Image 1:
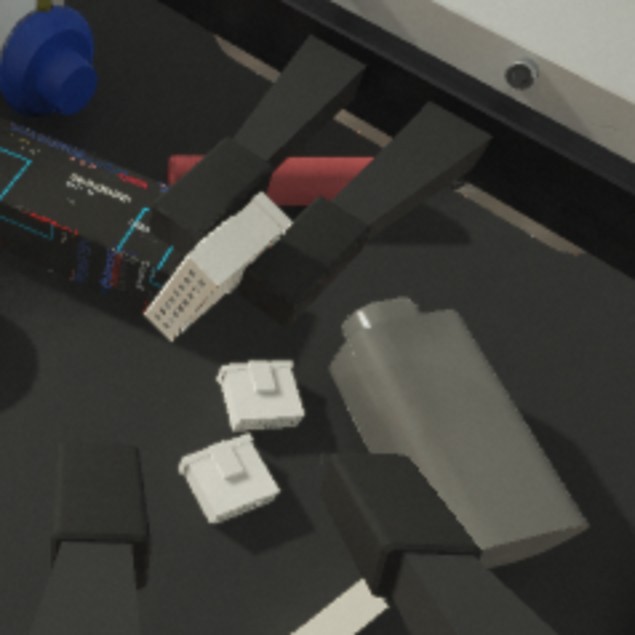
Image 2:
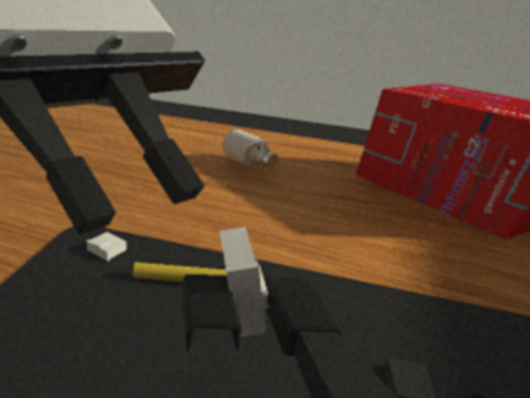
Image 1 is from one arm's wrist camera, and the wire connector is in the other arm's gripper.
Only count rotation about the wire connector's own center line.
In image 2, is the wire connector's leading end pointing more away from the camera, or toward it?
Away

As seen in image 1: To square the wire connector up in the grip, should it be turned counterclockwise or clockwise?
Counterclockwise
